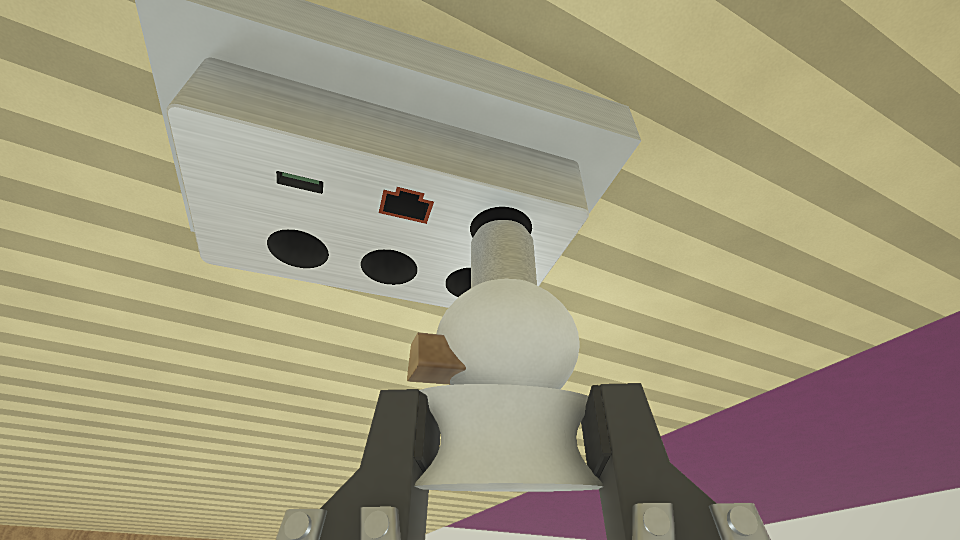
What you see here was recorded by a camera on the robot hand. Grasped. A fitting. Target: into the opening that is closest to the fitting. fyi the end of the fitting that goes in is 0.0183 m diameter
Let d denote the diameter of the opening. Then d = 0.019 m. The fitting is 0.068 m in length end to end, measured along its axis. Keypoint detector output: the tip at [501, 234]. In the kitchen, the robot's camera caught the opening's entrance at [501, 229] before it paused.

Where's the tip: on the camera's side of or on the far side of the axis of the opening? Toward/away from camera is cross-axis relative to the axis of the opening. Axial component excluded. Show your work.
Tip at [501, 234], opening at [501, 229]
Gap along the axis ≈ 4.1 mm
Pushed straight in, it lands at [501, 224]
Its miss has a component of 4.6 px towards the camera
Scale that way ≈ 2.3 px/mm
Offset = 4.6 / 2.3 = 2.0 mm
So: camera's side

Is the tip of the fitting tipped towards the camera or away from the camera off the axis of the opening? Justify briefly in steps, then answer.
If it were straight, the fitting would be seen about 47° from end-on
It's seen about 56° from end-on
Its back end leans 56 - 47 = 9° away from the camera, so its tip points towards the camera
So: towards

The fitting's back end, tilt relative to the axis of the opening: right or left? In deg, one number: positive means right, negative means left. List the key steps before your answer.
Tip at [501, 234]
50 mm back along its center line: [509, 406]
If it were straight, that would be at [508, 395]
The difference has a component of 1.0 px right
At about 4.28 px/mm, that's 1.0 / 4.28 = 0.2 mm
Its back end leans asin(0.2 / 50) = 0° that way
So: 0

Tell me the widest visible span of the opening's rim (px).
62 px

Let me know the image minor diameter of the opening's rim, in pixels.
43 px

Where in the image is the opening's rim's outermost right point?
[532, 228]

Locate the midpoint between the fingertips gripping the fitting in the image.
[509, 405]

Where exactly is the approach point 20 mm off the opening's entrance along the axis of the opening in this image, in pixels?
[503, 281]

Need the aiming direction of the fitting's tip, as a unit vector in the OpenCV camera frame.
[-0.01, -0.87, 0.49]

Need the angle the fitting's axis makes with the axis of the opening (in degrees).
9°
